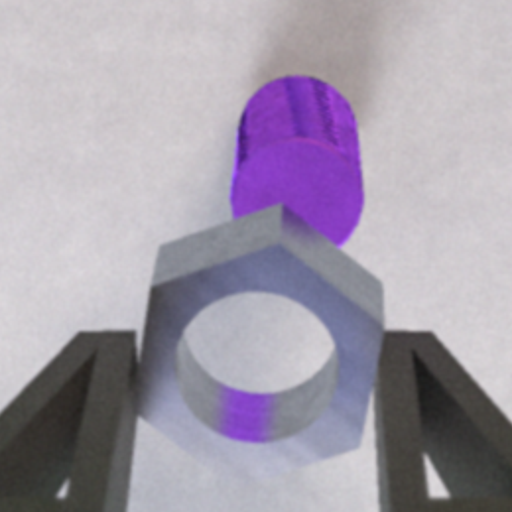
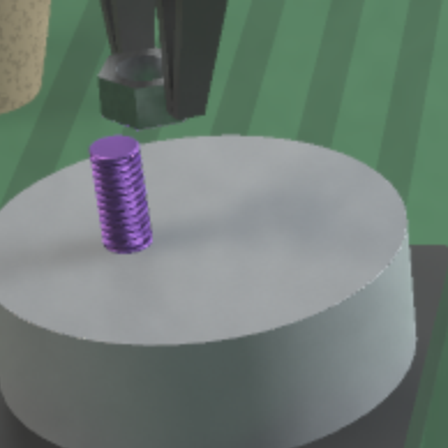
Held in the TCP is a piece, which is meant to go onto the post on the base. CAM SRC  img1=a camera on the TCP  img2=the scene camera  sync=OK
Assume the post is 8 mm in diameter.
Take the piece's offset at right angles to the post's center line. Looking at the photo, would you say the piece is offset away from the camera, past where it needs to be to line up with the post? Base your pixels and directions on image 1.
Yes
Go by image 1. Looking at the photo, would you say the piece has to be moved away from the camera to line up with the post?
No
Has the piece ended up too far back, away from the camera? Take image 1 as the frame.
Yes
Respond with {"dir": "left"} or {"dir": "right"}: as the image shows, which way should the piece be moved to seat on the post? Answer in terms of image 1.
{"dir": "right"}
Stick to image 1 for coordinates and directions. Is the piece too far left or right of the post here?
left
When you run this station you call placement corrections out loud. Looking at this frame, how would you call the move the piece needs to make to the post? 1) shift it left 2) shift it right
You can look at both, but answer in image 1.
2
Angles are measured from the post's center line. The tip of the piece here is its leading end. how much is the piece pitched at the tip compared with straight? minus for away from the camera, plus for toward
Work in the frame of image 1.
+3.1°
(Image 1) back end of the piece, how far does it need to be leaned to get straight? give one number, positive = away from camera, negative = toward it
-3.1°
